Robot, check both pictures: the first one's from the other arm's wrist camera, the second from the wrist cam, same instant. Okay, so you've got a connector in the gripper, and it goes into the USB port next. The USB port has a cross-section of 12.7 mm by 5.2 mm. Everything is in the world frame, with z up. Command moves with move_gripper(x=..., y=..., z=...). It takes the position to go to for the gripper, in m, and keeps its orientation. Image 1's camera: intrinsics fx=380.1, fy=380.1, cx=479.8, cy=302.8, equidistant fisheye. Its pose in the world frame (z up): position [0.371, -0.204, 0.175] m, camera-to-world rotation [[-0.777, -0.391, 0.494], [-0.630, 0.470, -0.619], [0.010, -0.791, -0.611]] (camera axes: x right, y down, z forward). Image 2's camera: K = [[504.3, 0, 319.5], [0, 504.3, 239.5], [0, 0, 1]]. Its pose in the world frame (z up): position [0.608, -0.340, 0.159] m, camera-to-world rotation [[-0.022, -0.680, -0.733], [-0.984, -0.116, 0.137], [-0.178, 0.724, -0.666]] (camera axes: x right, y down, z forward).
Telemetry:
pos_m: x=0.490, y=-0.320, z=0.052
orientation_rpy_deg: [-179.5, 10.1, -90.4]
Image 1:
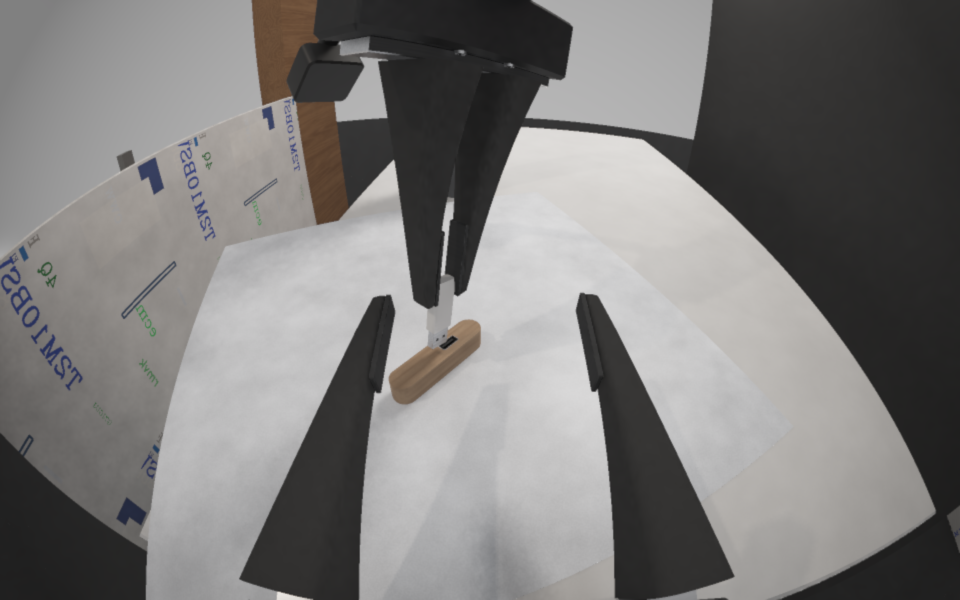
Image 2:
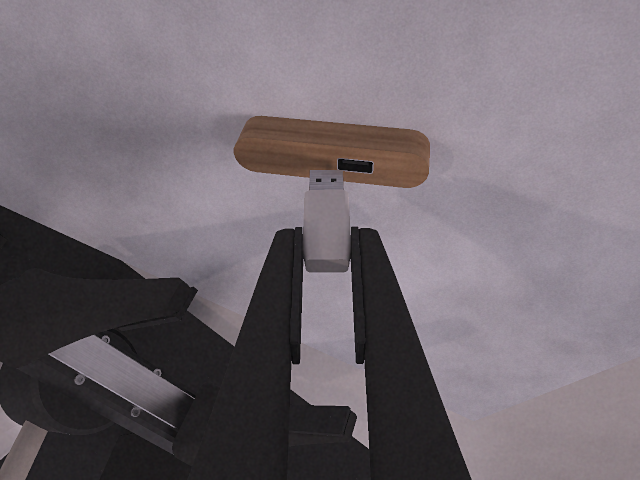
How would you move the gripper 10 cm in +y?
move_gripper(x=0.490, y=-0.220, z=0.052)
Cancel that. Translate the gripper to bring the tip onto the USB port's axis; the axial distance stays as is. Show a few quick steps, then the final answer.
Now at x=0.490, y=-0.320, z=0.052
Move by x=0.000, y=-0.010, z=0.000
x: 0.490 + 0.000 = 0.490
y: -0.320 - 0.010 = -0.330
z: 0.052 + 0.000 = 0.052
=> move_gripper(x=0.490, y=-0.330, z=0.052)
